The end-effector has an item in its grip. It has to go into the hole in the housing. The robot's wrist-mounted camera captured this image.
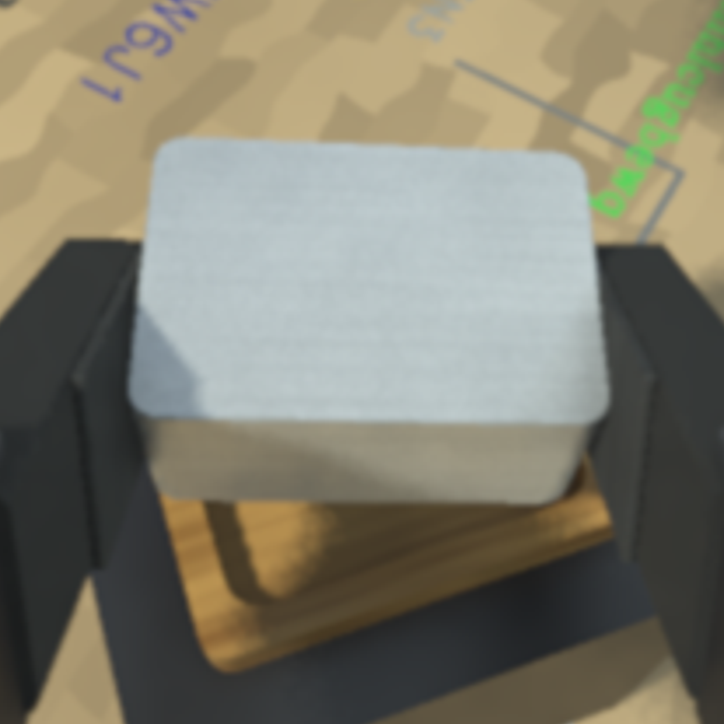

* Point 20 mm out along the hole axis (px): [378, 371]
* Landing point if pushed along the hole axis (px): [365, 434]
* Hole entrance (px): [377, 429]
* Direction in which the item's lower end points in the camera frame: [-0.11, 0.49, 0.87]
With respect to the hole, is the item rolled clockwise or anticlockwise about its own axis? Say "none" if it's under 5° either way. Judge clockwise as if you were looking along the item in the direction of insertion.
Clockwise
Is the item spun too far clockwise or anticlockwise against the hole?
clockwise
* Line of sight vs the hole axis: 23°
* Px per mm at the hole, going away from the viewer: 6.1
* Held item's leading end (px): [365, 369]
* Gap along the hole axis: 22.5 mm
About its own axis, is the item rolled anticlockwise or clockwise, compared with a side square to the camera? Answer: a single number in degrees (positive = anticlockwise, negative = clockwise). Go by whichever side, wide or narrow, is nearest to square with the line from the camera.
5
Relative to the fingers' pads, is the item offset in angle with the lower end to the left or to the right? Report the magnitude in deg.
Left, 3°
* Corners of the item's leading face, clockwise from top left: [176, 246], [548, 257], [569, 503], [151, 501]
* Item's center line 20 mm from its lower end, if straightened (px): [364, 296]
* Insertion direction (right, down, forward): [-0.07, 0.48, 0.88]
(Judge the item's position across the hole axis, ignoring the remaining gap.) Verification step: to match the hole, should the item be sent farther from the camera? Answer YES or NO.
YES
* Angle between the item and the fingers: 53°
